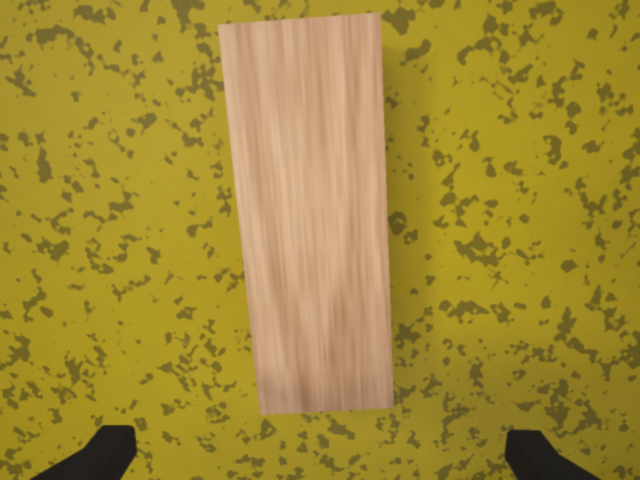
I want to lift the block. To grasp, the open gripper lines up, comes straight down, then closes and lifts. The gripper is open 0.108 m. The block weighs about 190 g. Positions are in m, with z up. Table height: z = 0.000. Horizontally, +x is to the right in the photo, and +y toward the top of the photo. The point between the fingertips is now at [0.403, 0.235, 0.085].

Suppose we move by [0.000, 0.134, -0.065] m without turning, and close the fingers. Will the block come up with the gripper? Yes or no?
No

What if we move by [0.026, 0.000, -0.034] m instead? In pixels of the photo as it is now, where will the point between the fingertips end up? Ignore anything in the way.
[391, 380]

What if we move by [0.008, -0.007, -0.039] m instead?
[341, 388]

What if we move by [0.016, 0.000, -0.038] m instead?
[361, 373]

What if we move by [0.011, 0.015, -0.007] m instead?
[358, 381]

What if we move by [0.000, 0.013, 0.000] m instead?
[320, 403]
